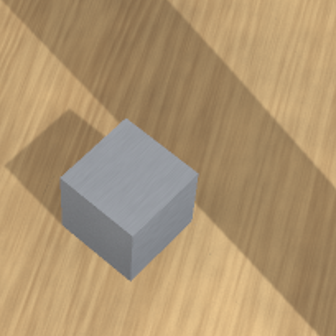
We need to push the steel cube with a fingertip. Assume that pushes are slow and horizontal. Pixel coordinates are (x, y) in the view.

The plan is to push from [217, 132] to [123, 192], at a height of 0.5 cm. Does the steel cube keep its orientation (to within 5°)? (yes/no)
no
